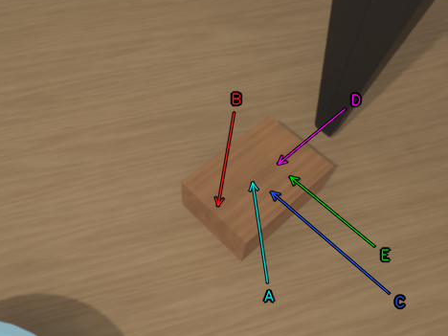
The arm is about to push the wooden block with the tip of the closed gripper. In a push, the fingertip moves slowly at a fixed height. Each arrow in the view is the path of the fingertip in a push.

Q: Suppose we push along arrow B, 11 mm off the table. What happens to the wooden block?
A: It slides, and turns counterclockwise by about 25° (seen from above).
